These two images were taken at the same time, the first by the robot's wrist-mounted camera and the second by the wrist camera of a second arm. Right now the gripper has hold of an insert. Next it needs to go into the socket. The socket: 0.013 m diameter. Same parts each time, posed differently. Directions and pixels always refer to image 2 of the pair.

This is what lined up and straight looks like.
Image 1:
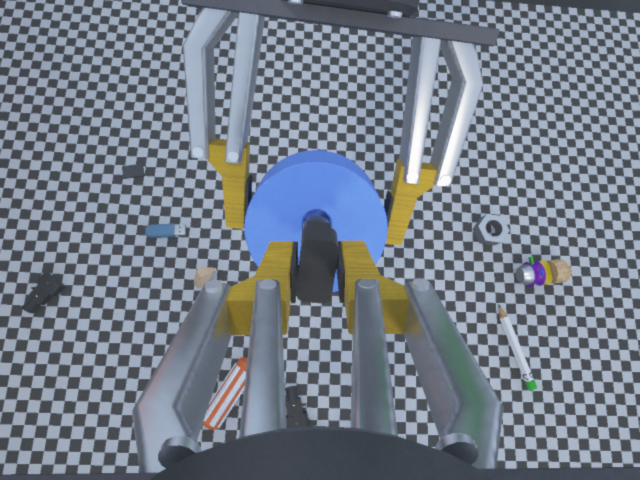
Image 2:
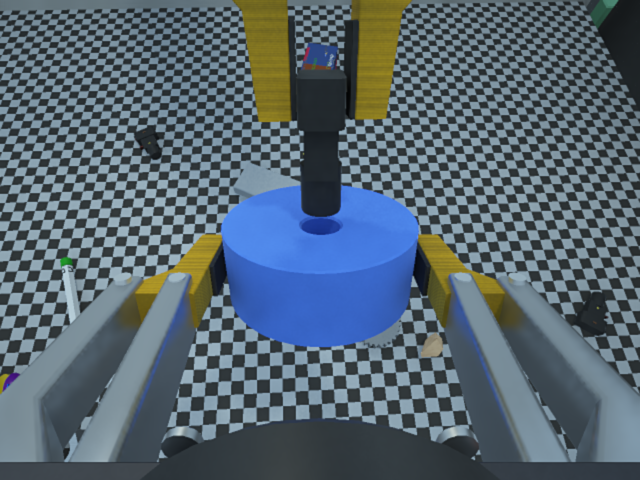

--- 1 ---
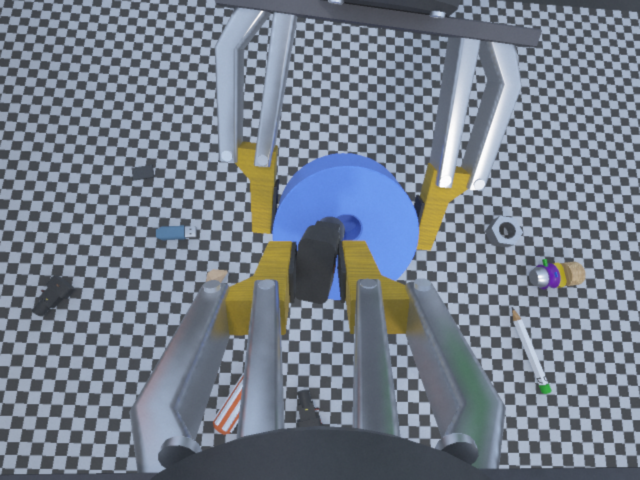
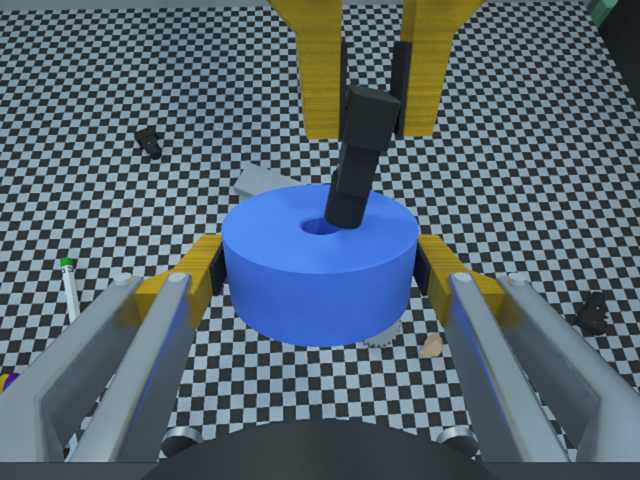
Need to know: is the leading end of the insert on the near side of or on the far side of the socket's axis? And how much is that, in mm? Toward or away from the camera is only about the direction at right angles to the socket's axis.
1 mm to the far side
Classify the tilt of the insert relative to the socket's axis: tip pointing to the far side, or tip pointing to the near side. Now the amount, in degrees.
1° to the near side
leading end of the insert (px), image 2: (342, 220)
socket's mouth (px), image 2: (320, 224)
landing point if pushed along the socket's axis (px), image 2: (342, 223)
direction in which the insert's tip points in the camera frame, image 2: [-0.19, 0.87, 0.46]
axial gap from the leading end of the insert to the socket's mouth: 1 mm

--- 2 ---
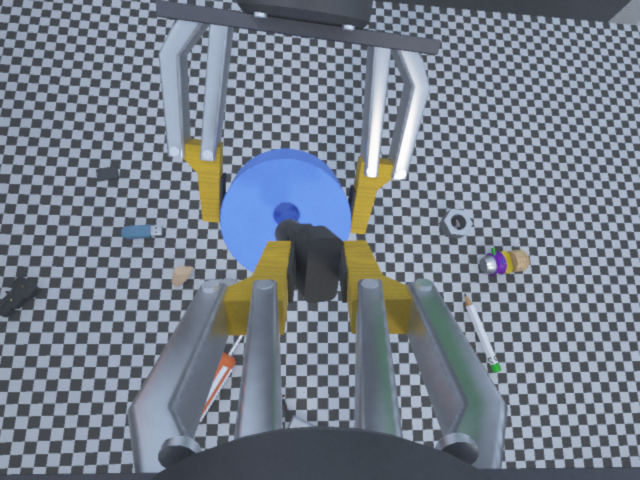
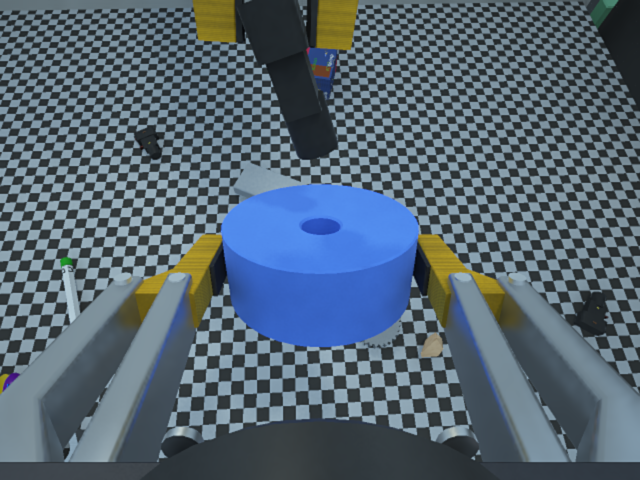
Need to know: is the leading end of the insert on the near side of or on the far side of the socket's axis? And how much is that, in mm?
2 mm to the near side
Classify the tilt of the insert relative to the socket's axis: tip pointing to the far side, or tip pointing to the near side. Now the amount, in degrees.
4° to the far side
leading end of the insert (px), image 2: (318, 150)
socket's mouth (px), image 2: (320, 224)
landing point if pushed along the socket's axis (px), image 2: (318, 226)
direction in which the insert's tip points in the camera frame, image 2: [0.30, 0.80, 0.51]
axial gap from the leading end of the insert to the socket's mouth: 25 mm

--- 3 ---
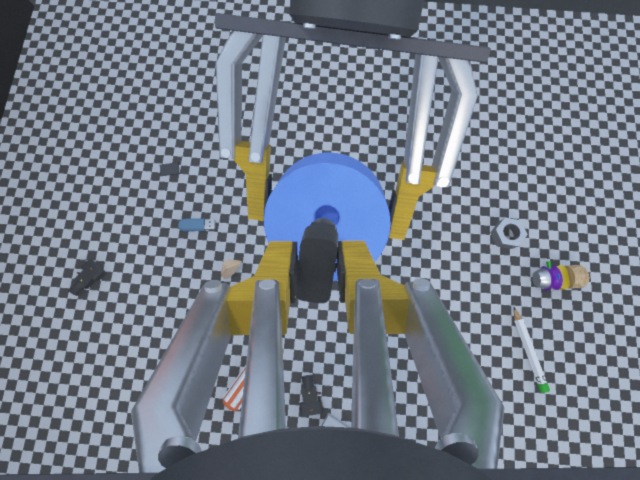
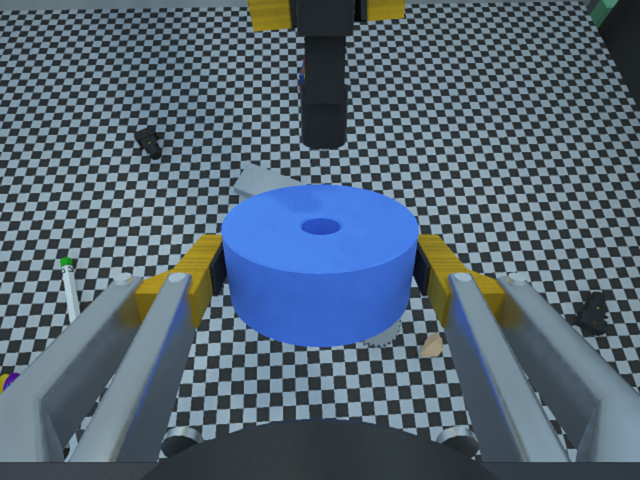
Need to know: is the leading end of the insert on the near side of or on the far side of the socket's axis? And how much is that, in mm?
4 mm to the near side
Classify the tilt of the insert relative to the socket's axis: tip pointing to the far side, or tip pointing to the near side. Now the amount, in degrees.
2° to the far side
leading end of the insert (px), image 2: (323, 142)
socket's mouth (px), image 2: (320, 224)
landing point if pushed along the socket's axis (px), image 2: (323, 230)
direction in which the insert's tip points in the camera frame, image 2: [0.00, 0.86, 0.51]
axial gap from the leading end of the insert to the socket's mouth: 28 mm

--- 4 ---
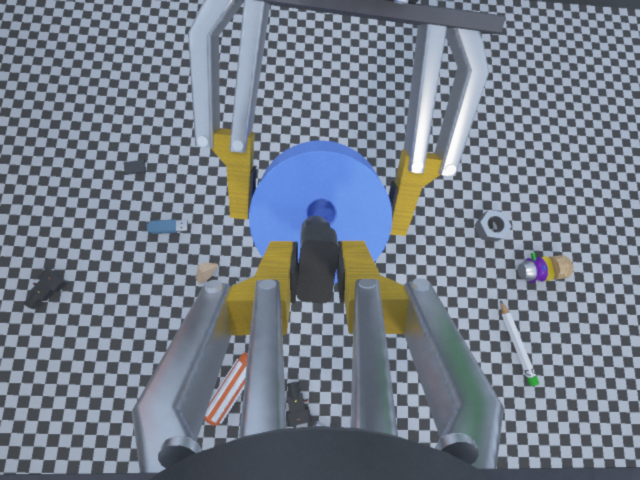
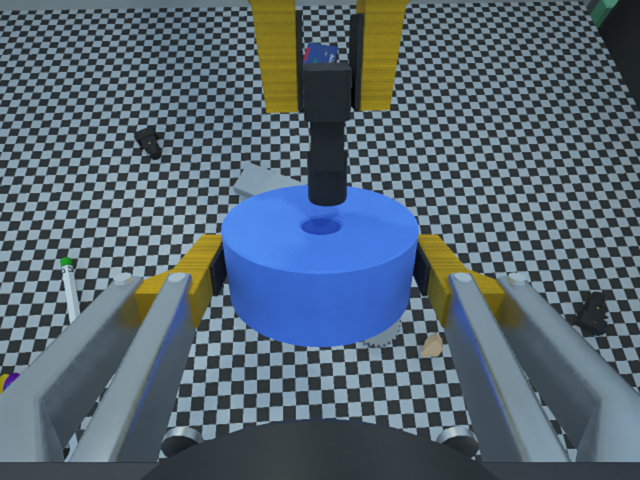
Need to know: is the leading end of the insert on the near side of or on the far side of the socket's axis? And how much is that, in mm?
5 mm to the far side
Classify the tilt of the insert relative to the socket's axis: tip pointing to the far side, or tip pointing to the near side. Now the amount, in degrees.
0°
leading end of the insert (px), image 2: (327, 199)
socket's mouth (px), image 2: (320, 224)
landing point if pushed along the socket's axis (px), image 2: (327, 218)
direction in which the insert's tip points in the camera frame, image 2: [0.02, 0.87, 0.48]
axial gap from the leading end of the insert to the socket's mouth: 7 mm
